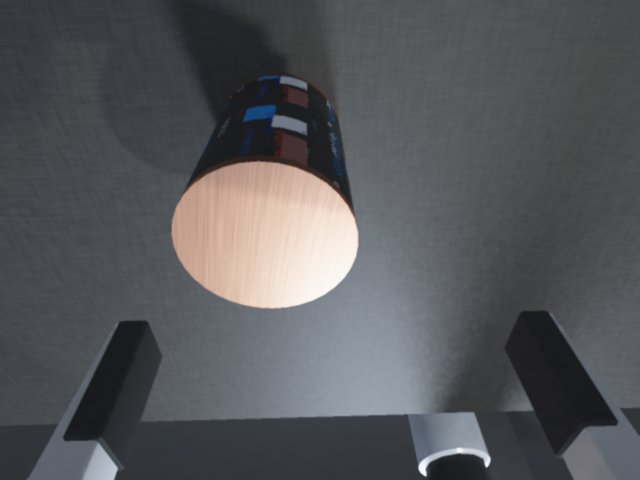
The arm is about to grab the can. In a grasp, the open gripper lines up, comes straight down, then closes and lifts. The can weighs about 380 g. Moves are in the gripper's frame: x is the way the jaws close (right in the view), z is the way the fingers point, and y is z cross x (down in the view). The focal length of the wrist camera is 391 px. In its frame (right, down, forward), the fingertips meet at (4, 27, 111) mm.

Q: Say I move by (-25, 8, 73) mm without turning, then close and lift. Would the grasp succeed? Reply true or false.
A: true

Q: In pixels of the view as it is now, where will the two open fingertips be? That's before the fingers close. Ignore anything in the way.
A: (154, 218) and (382, 213)

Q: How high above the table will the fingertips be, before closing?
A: 90 mm

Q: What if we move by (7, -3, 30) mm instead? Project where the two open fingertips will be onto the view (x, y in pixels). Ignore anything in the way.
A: (201, 260) and (498, 254)

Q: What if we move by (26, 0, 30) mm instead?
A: (260, 265) and (550, 258)
